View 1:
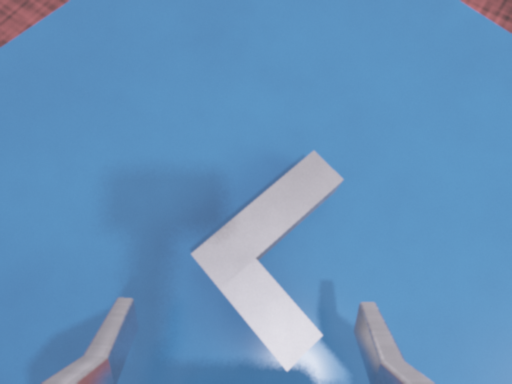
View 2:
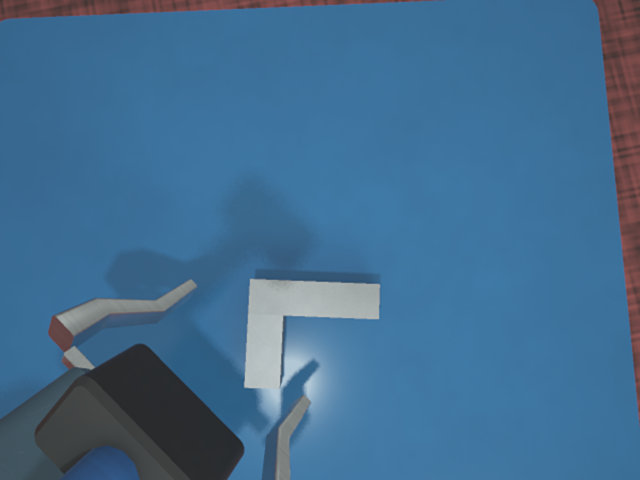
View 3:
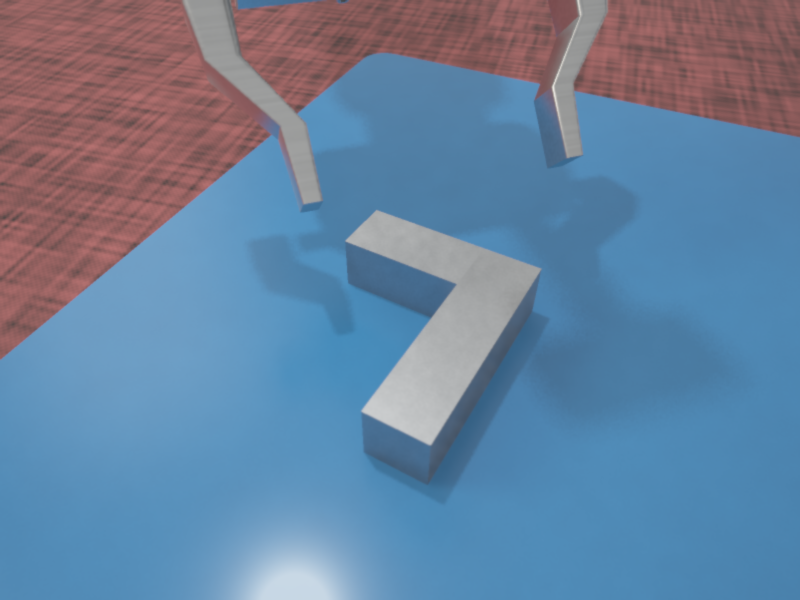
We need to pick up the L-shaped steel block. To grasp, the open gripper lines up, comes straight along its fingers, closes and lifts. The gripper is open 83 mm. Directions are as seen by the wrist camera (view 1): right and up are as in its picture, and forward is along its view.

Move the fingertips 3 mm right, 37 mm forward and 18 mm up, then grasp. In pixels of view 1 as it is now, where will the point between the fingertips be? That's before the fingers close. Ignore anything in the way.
[254, 251]

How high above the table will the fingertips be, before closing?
14 mm

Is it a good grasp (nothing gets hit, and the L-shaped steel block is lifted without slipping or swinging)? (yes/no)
yes

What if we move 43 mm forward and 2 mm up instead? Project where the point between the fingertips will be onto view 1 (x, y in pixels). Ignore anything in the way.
[248, 280]
